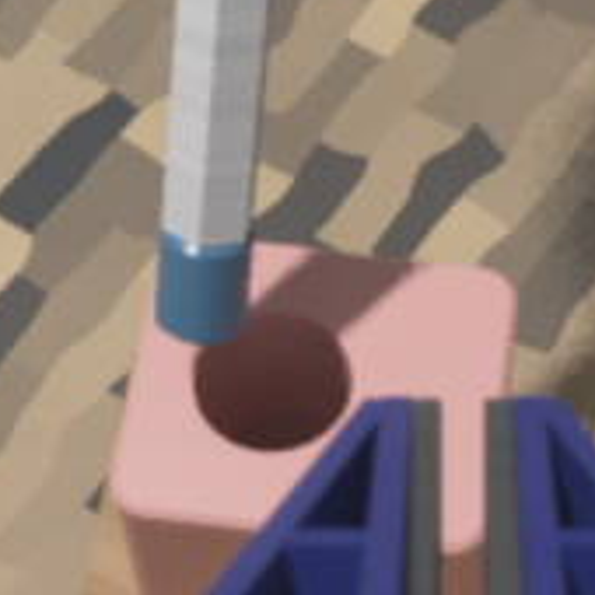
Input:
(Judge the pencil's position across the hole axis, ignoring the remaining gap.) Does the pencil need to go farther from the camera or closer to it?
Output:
Closer to the camera, by 3 mm.

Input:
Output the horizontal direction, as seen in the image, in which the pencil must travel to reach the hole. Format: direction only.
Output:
right

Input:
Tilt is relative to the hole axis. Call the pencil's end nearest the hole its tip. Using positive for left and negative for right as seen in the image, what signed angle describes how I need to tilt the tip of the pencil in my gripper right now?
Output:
-10°

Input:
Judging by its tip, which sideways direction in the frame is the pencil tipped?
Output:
Left

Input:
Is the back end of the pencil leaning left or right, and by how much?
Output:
Right, 10°

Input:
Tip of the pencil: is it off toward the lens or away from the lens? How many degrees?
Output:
Toward the lens, 26°
